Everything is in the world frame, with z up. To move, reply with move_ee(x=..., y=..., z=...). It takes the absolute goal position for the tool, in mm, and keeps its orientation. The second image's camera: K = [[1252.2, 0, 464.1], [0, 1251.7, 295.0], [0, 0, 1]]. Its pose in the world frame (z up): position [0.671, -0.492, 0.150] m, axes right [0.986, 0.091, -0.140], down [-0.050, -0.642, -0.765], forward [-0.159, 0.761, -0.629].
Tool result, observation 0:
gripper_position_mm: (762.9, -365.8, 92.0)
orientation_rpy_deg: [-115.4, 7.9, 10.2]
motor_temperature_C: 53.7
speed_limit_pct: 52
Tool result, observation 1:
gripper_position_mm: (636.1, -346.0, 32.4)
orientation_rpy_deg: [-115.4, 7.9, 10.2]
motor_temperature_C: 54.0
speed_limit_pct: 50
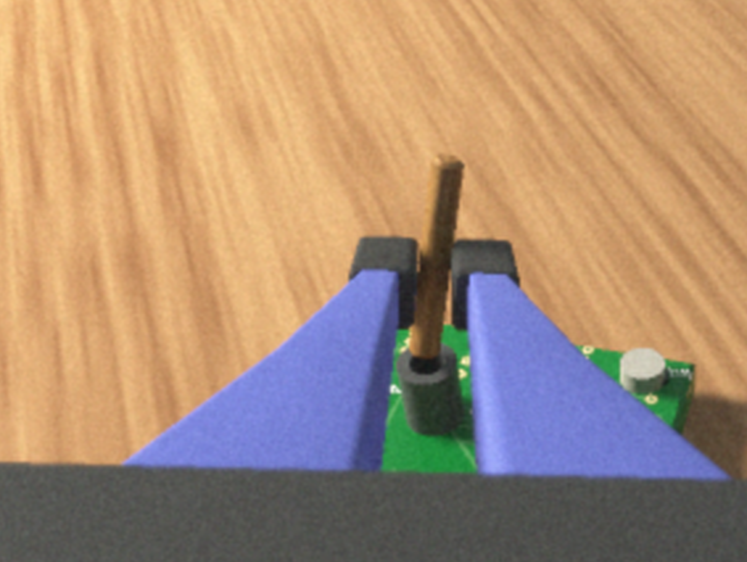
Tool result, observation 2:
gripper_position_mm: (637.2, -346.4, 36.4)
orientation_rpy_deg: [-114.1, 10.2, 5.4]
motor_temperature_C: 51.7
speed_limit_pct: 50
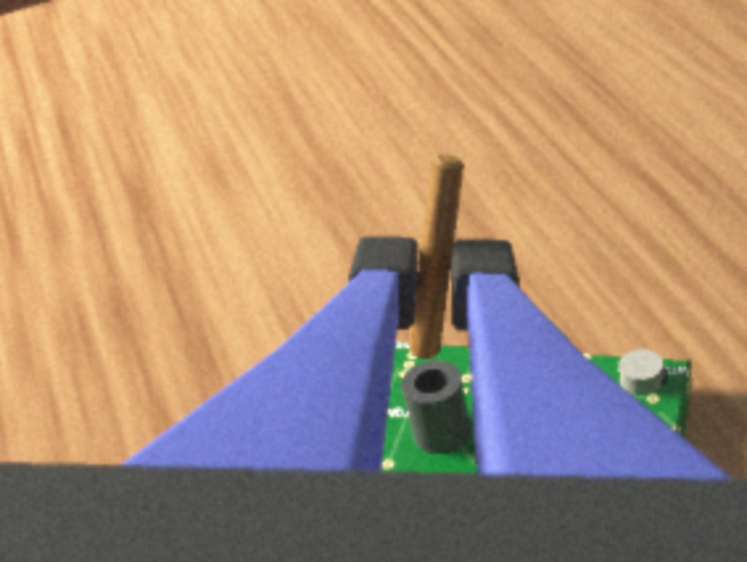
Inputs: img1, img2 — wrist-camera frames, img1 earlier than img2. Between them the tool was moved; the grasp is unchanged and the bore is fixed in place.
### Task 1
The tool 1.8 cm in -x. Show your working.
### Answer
Now at (637.2, -346.4, 36.4)
Move by (-18.0, 0.0, 0.0)
x: 637.2 - 18.0 = 619.2
y: -346.4 + 0.0 = -346.4
z: 36.4 + 0.0 = 36.4
Final answer: move_ee(x=619.2, y=-346.4, z=36.4)

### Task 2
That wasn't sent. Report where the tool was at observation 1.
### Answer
(636.1, -346.0, 32.4)

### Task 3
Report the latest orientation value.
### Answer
[-114.1, 10.2, 5.4]

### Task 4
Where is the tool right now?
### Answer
(637.2, -346.4, 36.4)
